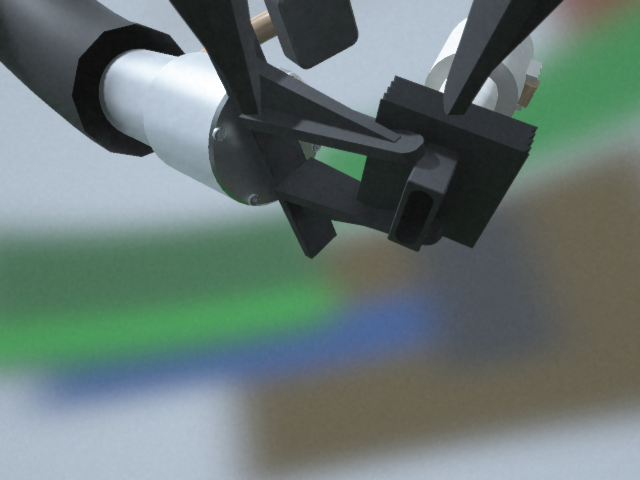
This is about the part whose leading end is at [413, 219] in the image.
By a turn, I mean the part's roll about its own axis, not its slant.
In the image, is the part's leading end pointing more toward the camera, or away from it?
Toward
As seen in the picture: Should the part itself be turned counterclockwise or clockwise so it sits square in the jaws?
Counterclockwise
